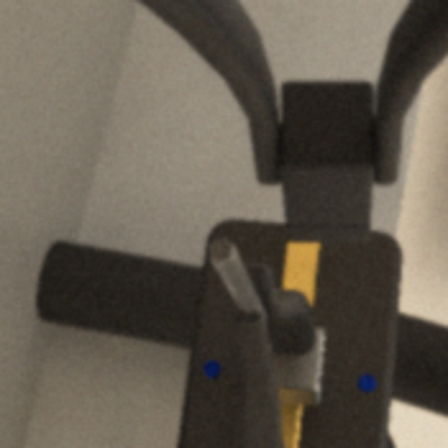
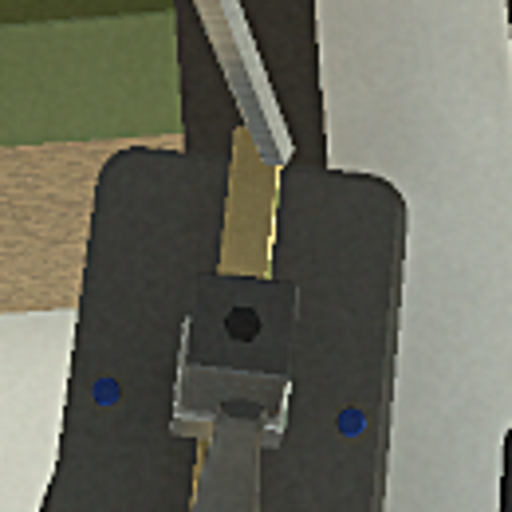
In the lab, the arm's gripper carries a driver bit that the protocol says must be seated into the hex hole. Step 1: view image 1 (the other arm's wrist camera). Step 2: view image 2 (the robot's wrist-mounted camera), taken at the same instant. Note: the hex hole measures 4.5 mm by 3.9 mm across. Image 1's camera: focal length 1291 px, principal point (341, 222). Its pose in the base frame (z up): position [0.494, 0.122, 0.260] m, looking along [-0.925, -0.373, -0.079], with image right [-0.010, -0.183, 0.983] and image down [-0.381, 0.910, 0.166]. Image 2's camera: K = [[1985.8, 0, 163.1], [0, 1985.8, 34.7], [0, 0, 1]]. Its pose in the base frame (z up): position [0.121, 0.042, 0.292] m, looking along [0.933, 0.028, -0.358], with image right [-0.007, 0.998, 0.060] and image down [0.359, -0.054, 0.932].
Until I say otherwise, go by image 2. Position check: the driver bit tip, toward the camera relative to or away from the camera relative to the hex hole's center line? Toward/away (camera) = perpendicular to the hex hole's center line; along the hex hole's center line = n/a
away
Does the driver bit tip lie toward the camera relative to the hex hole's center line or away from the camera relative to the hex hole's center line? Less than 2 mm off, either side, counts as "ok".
away
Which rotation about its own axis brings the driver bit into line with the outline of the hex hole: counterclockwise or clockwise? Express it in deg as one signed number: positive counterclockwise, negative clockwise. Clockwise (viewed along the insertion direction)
-5
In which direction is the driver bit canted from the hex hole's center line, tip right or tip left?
right
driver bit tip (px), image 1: (221, 250)
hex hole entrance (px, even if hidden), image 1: (328, 204)
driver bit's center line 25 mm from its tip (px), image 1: (235, 277)
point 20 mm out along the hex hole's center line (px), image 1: (330, 257)
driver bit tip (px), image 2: (275, 151)
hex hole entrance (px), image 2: (242, 324)
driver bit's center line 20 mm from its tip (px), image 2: (248, 82)
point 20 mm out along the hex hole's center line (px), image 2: (251, 277)
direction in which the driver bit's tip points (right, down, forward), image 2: [0.18, 0.38, 0.90]
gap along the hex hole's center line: 14.4 mm
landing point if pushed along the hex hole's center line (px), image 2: (268, 191)
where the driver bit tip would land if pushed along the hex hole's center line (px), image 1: (212, 212)
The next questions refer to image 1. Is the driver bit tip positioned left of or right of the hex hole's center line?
left
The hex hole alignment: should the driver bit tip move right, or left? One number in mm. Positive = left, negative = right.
-15.5
